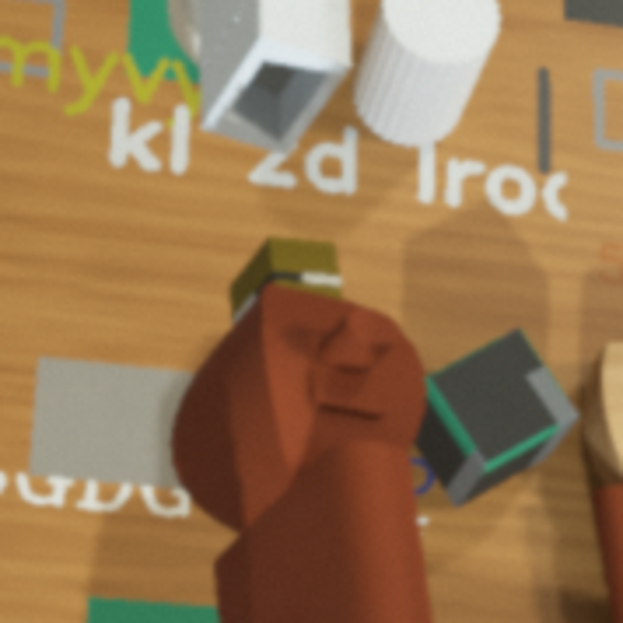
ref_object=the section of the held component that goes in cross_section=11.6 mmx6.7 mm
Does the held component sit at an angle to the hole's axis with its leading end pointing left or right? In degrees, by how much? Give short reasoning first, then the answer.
Leading end at [278, 266]
30 mm back along its center line: [309, 534]
If it were straight, that would be at [285, 529]
The difference has a component of 23.6 px right
At about 10.75 px/mm, that's 23.6 / 10.75 = 2.2 mm
Its rear end leans asin(2.2 / 30) = 4° that way, so its leading end points left
Answer: 4° left
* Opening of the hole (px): [274, 98]
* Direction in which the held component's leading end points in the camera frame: [-0.11, -0.91, 0.41]
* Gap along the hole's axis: 21.7 mm
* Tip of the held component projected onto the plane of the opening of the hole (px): [273, 99]
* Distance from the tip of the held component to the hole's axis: 0.1 mm
